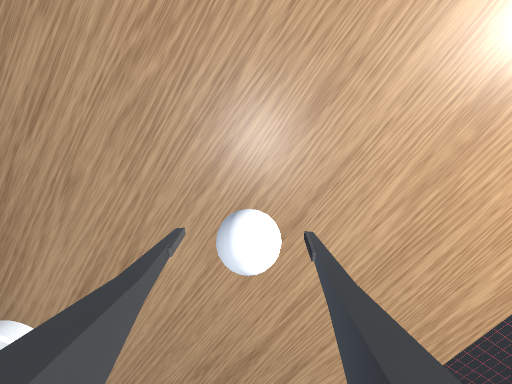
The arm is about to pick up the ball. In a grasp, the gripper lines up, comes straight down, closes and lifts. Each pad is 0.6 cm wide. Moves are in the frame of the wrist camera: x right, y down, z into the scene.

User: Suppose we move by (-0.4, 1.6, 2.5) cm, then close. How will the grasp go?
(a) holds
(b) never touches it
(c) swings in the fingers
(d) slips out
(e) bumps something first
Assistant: a

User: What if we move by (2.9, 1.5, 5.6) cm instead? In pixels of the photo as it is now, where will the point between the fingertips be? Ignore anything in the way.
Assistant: (278, 239)

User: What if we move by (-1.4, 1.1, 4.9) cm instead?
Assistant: (231, 235)

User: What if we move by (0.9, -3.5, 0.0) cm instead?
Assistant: (257, 182)

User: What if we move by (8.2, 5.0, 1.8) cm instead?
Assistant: (352, 293)
